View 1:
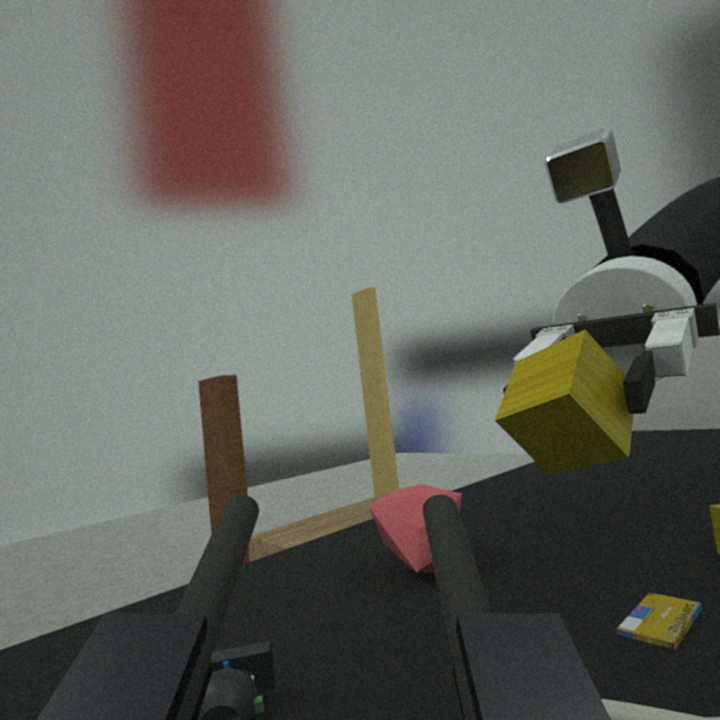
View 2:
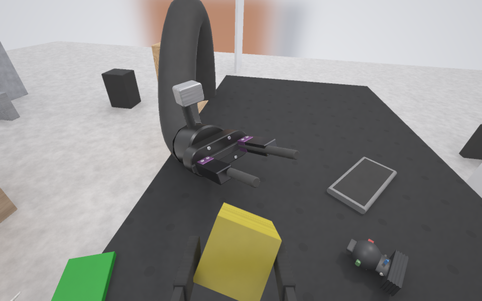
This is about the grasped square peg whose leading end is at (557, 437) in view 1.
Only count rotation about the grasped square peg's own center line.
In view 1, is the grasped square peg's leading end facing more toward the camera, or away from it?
toward
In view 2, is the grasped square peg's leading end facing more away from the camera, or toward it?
away
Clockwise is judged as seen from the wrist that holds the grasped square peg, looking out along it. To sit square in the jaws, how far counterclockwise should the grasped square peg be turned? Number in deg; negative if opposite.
21
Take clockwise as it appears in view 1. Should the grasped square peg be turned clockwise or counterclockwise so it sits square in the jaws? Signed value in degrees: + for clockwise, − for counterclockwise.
21
